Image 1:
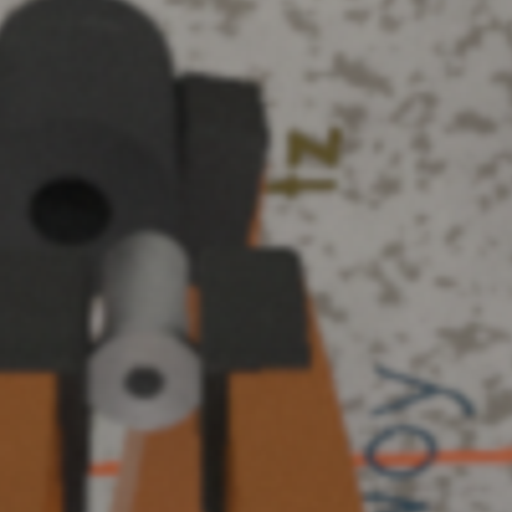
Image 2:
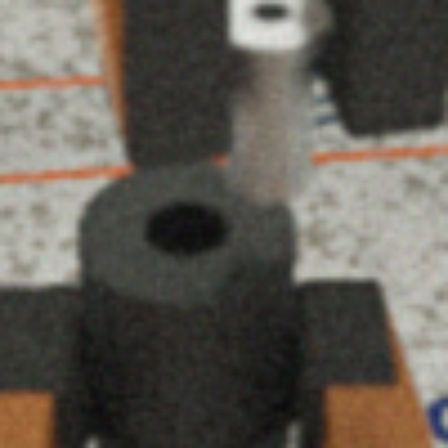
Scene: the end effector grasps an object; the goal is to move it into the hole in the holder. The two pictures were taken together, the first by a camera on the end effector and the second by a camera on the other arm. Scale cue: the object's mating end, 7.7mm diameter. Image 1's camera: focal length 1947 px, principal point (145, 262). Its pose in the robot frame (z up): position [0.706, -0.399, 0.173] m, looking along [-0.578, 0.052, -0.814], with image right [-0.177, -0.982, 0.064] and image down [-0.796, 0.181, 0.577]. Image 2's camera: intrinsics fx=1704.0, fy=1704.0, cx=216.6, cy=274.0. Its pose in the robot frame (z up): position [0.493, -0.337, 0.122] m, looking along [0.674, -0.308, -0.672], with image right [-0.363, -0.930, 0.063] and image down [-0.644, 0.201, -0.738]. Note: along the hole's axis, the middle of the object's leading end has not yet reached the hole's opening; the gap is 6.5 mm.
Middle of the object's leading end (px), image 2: (268, 177)
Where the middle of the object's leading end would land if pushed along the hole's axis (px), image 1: (146, 229)
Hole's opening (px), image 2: (186, 228)
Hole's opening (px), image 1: (69, 211)
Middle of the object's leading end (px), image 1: (145, 267)
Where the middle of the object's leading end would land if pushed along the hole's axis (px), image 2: (267, 231)
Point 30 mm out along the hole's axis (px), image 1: (56, 407)

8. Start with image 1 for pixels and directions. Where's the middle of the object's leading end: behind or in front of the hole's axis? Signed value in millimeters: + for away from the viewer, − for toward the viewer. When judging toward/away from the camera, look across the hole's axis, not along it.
2

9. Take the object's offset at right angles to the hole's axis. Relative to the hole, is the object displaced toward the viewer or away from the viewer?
Away from the viewer
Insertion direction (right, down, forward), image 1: [0.01, -0.56, 0.83]
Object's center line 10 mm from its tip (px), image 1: (145, 330)
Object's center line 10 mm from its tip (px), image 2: (269, 86)
